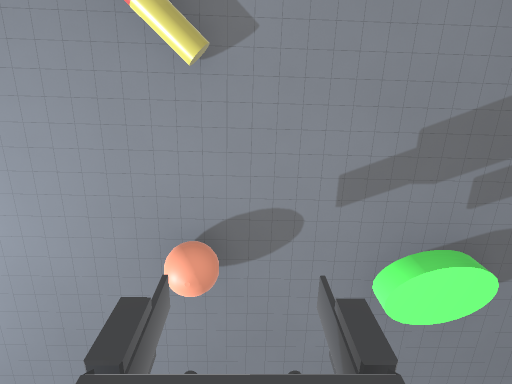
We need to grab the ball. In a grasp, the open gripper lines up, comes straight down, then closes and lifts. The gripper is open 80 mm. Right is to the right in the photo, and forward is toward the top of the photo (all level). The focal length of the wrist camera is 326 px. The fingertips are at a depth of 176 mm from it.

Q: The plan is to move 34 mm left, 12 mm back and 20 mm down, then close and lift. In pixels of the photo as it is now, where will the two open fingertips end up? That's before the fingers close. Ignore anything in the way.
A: [121, 288] and [254, 288]

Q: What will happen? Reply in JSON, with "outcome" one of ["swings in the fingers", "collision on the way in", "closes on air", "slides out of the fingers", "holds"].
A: {"outcome": "slides out of the fingers"}
